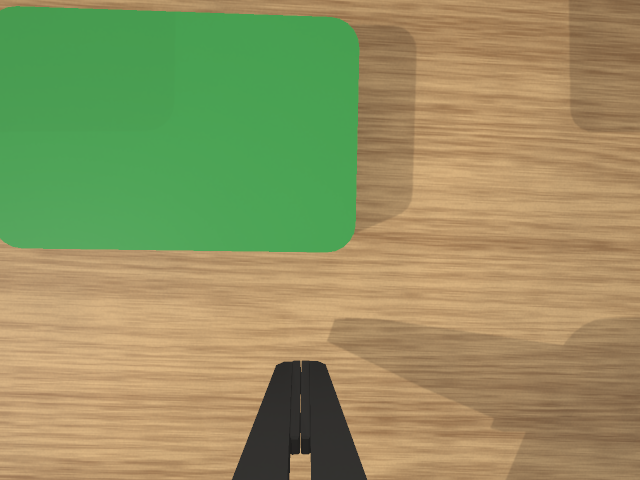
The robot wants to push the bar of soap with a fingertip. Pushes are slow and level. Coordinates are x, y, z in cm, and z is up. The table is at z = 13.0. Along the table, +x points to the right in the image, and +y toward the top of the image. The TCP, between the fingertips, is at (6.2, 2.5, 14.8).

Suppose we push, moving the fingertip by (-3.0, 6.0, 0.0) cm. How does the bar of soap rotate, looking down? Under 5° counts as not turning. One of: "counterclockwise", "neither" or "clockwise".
neither
